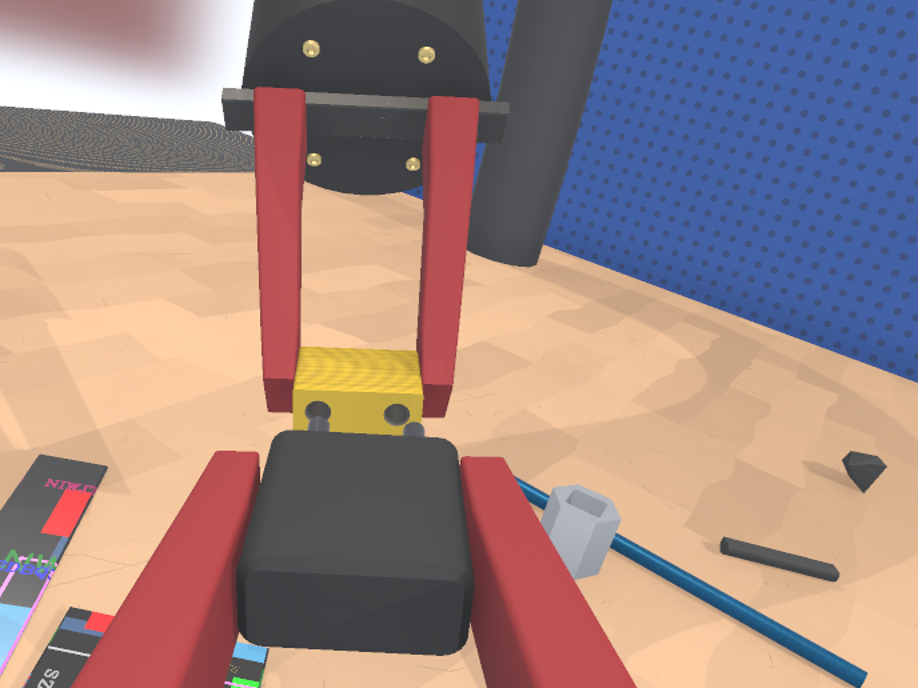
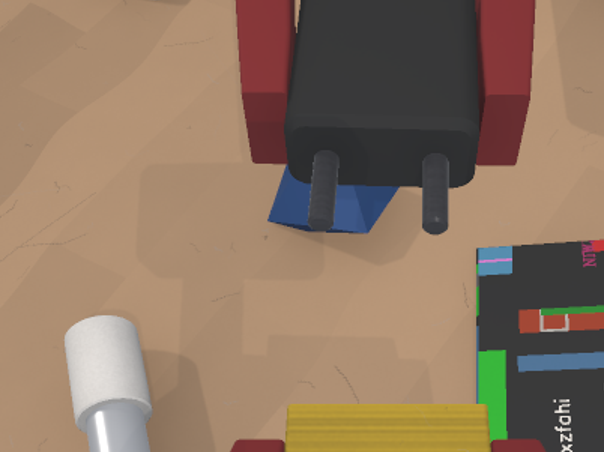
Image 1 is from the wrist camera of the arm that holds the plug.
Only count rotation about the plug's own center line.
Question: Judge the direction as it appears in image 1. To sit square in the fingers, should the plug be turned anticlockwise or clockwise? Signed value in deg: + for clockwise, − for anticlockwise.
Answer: -0.7

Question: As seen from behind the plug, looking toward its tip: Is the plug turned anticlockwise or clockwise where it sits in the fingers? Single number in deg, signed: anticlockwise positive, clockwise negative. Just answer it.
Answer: -0.7
